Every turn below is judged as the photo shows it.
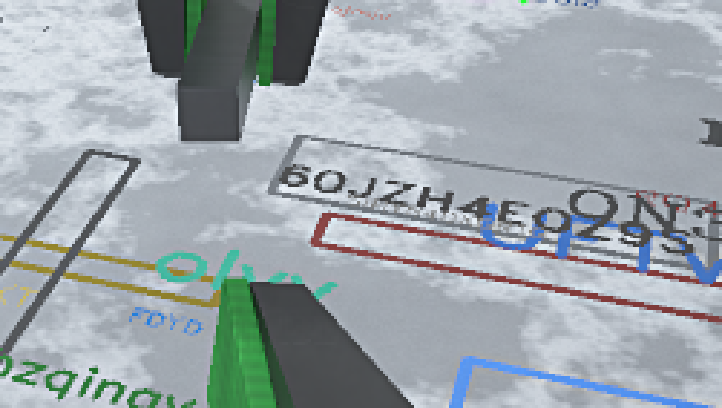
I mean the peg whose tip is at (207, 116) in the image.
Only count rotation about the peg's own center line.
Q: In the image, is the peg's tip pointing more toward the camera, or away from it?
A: Toward
